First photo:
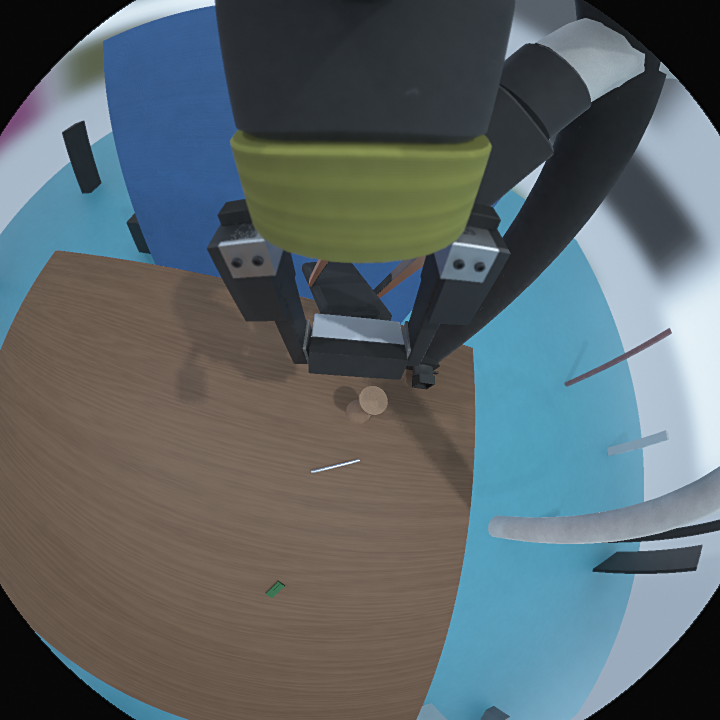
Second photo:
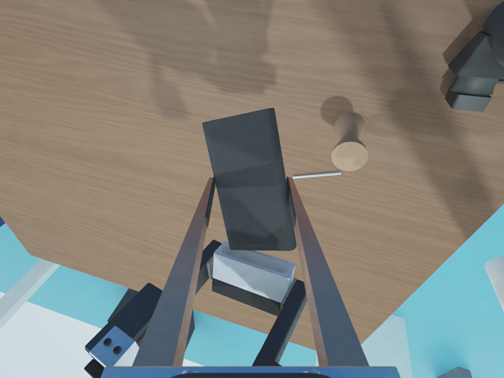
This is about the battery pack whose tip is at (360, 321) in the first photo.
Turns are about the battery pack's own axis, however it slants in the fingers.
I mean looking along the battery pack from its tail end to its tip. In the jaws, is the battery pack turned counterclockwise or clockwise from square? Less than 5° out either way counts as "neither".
Clockwise
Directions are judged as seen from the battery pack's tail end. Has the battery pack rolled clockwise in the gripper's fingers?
Yes
